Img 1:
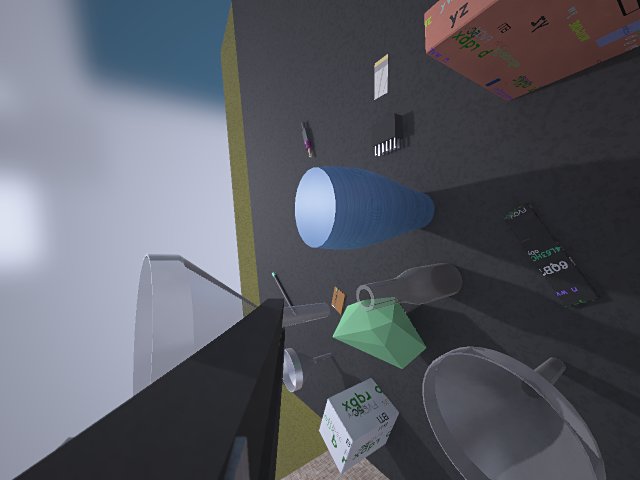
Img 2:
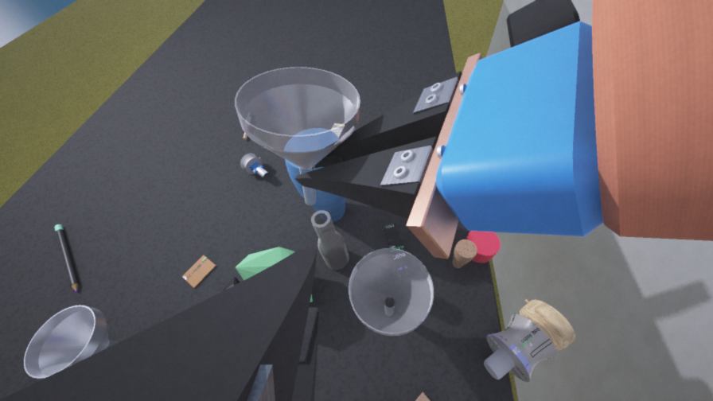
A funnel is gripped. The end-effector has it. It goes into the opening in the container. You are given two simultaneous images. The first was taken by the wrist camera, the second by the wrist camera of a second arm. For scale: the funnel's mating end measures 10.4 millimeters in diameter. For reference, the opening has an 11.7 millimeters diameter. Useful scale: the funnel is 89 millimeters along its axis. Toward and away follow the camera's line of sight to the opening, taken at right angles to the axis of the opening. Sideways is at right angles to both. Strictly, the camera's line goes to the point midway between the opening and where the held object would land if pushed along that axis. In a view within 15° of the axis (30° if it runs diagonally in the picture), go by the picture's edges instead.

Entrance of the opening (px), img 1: [364, 298]
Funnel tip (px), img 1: [325, 309]
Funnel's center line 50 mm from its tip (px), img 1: [244, 323]
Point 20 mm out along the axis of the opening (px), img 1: [340, 303]
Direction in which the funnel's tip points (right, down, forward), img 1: [0.76, 0.06, 0.64]
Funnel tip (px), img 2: [310, 201]
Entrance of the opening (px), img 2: [320, 218]
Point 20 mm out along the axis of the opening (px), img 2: [315, 206]
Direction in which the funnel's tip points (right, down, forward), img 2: [-0.07, 0.61, 0.79]
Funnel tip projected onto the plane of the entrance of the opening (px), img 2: [318, 220]
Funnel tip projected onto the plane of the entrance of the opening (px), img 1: [363, 300]

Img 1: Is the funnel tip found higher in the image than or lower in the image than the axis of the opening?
Lower

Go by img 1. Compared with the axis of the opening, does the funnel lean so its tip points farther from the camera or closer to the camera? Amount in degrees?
Farther, 10 deg

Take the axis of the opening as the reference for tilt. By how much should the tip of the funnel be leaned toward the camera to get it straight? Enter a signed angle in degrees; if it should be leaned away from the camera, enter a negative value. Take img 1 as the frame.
10°

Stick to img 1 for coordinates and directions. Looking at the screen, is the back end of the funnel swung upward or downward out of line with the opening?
upward

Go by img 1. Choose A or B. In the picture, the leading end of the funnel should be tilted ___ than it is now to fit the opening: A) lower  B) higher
B

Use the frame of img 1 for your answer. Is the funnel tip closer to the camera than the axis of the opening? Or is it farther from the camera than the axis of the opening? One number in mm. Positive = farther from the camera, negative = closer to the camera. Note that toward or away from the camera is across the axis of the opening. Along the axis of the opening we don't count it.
2

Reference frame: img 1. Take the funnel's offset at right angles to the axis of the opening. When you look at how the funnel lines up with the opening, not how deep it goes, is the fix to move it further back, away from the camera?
No
